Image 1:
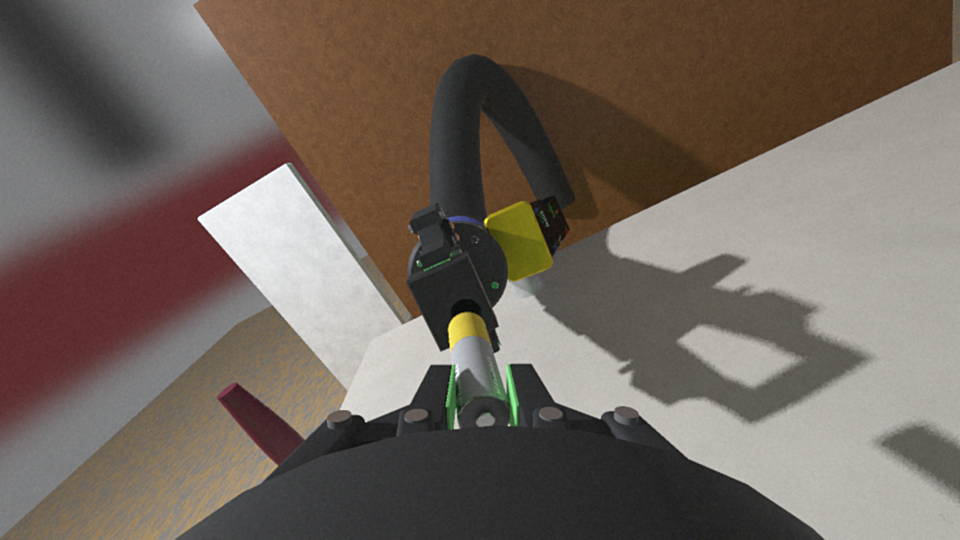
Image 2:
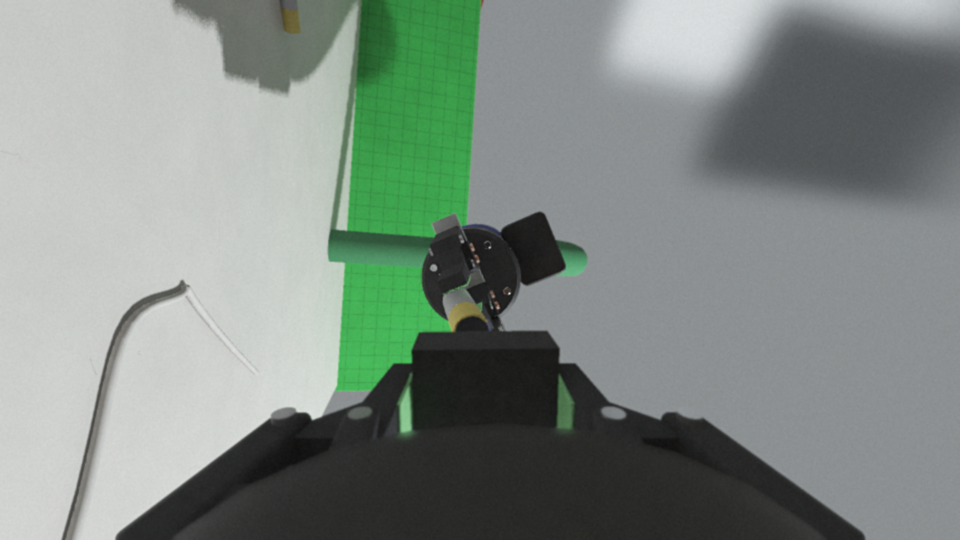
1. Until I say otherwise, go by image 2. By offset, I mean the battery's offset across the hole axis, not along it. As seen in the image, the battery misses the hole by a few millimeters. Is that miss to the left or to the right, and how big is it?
To the right, 3 mm

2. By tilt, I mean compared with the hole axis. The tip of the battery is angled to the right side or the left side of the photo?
It is angled to the right side.

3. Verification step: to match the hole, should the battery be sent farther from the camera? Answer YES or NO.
YES

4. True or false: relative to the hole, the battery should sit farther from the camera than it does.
True
